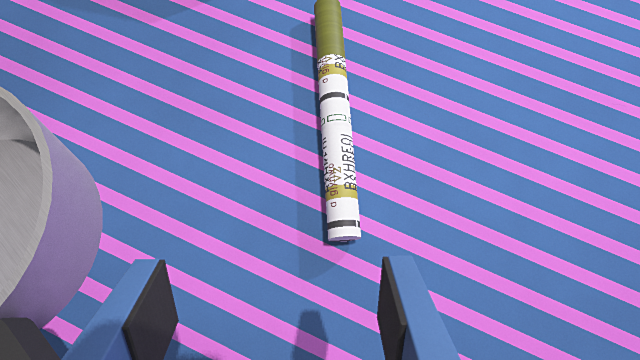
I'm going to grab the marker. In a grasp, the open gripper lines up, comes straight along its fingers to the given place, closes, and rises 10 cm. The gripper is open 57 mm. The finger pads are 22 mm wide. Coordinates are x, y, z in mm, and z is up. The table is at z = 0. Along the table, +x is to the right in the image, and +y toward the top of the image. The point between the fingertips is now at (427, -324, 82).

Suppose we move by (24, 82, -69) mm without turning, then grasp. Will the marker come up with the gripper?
Yes.
